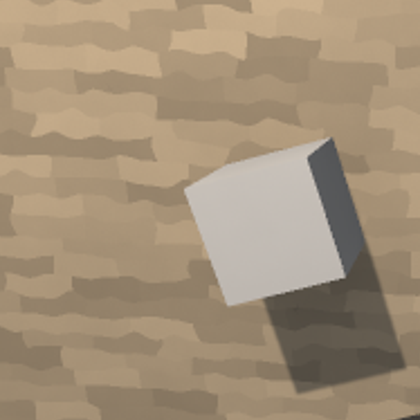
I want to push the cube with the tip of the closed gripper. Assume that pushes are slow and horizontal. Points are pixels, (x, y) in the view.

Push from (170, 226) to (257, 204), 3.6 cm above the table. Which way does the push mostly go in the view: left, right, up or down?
right

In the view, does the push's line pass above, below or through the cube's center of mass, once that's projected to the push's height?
Above it

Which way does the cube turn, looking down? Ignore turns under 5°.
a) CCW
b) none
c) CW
c
